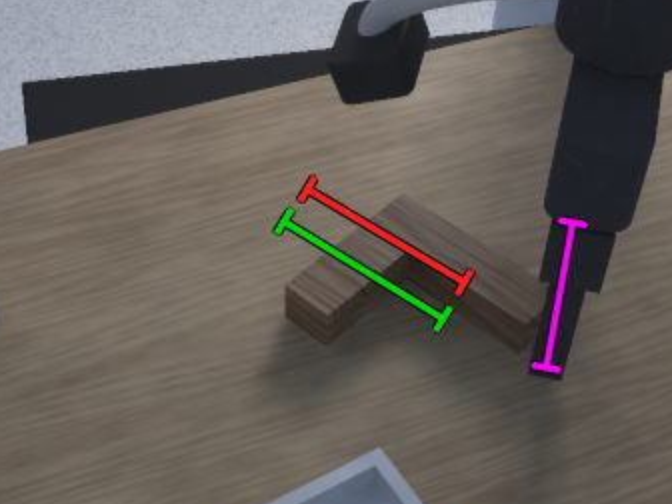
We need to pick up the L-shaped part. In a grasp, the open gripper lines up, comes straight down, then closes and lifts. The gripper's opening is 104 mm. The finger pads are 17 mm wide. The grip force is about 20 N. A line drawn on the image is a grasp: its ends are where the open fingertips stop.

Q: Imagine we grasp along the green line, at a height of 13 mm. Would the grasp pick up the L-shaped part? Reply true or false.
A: true
